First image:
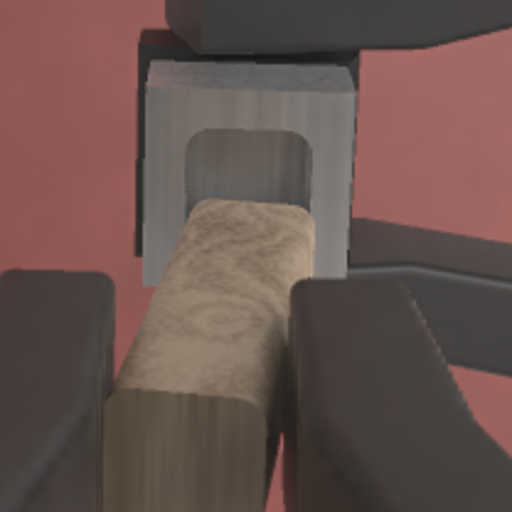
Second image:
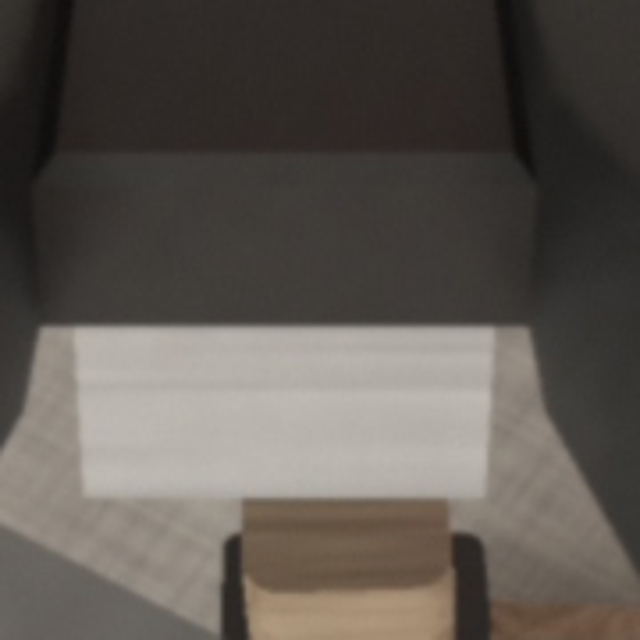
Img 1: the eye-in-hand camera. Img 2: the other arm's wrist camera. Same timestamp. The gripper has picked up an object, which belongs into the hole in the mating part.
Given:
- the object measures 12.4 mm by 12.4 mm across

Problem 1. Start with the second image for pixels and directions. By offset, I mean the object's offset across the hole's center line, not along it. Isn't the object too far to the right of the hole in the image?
Yes
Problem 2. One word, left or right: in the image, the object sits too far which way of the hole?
right
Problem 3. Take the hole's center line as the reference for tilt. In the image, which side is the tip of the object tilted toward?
Left
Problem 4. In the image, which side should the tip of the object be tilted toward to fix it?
Right
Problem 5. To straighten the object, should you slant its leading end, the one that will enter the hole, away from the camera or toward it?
away
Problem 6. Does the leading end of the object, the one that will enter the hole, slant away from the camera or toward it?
toward
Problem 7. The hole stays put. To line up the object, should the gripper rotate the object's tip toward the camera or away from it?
Rotate the tip 8° away from the camera.
